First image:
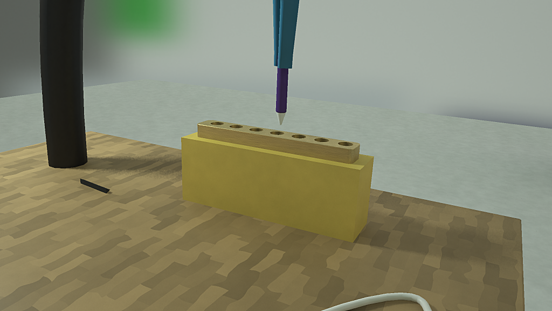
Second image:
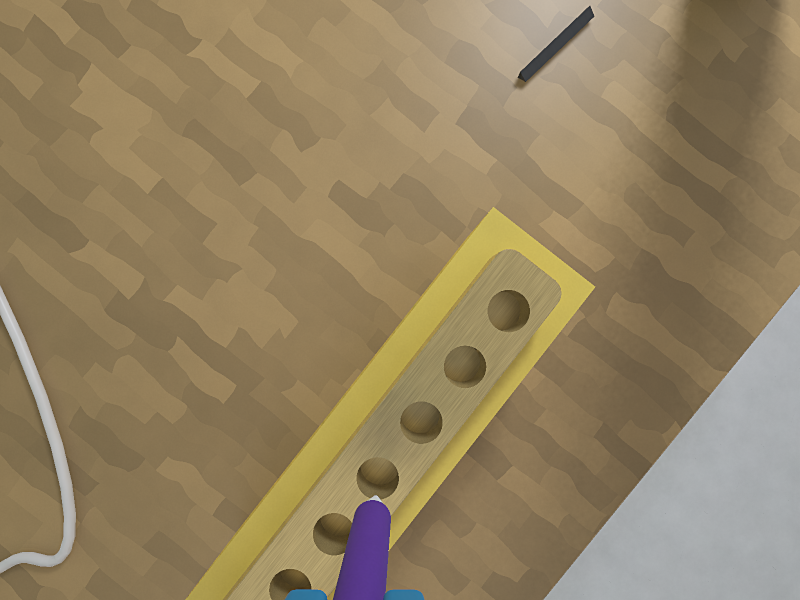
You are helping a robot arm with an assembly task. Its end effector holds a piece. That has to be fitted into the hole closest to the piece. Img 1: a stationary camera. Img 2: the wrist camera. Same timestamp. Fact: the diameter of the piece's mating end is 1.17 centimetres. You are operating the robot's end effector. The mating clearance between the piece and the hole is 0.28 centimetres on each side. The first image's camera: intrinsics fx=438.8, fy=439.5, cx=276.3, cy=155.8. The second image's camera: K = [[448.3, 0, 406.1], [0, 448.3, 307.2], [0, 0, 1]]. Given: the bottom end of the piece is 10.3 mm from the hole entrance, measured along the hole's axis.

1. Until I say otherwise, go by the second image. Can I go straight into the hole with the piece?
No. Move the piece 4 mm towards the camera. Then guide it straight in.
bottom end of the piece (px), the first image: (280, 124)
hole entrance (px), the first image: (277, 133)
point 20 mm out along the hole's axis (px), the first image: (277, 116)
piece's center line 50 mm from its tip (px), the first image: (282, 83)
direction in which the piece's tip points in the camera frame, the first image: [-0.04, 0.96, 0.29]
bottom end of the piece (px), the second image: (375, 498)
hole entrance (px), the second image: (377, 478)
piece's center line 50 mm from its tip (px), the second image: (363, 575)
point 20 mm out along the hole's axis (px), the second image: (374, 499)
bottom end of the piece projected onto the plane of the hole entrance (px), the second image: (377, 487)
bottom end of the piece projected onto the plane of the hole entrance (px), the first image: (280, 133)
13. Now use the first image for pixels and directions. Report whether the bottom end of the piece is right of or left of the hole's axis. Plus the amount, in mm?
right, 4 mm
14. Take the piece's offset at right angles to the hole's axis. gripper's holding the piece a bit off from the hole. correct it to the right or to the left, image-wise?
to the left
